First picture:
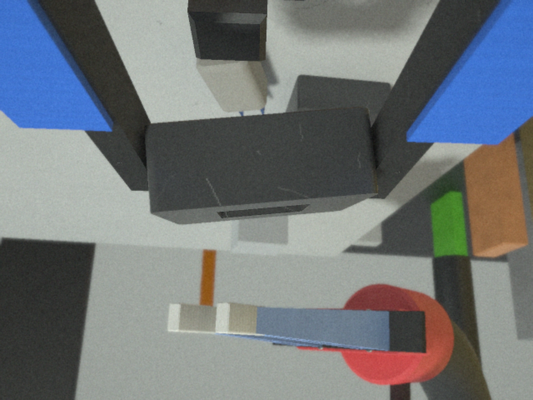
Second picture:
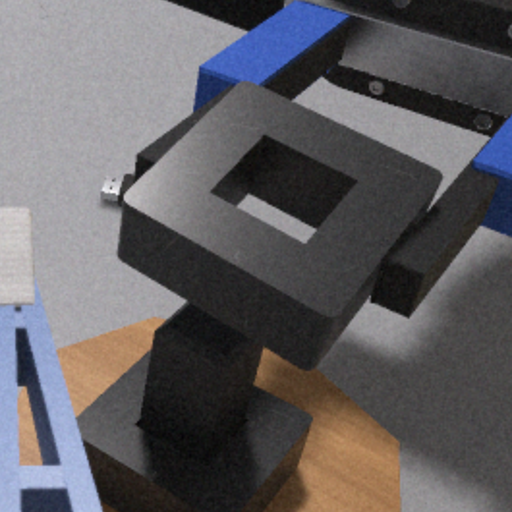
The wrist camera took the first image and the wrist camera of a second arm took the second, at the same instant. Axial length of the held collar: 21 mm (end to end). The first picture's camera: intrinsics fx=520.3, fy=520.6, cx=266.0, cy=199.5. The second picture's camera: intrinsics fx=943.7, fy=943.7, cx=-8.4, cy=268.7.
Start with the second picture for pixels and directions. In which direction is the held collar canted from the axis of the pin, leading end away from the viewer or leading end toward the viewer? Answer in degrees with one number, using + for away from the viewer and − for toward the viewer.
14
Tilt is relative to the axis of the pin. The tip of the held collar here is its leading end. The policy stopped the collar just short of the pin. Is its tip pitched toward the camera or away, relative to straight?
Its tip is pitched away from the camera.
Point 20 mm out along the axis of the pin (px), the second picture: (226, 264)
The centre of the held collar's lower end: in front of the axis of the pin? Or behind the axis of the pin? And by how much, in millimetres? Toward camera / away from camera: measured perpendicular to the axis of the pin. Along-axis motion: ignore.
In front, 4 mm
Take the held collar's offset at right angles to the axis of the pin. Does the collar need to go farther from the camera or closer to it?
Farther from the camera, by 4 mm.
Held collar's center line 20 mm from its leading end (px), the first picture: (262, 208)
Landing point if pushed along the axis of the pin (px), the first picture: (259, 45)
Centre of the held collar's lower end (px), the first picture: (256, 139)
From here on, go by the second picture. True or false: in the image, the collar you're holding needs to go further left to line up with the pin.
True
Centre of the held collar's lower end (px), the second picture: (265, 244)
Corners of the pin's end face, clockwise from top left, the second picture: (165, 324), (200, 293), (260, 321), (226, 356)
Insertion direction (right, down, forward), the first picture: [0.03, -0.95, 0.32]
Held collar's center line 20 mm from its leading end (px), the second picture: (283, 188)
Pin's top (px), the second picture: (213, 323)
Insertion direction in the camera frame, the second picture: [-0.02, 0.80, 0.60]
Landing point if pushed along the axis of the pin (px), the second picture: (242, 340)
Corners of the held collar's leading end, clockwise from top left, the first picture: (142, 123), (371, 105), (334, 149), (175, 163)
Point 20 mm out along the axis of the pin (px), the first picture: (225, 101)
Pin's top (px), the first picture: (228, 42)
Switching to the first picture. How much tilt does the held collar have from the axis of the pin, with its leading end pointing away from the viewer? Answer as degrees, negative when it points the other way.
-13
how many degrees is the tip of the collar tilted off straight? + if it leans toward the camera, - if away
+13°
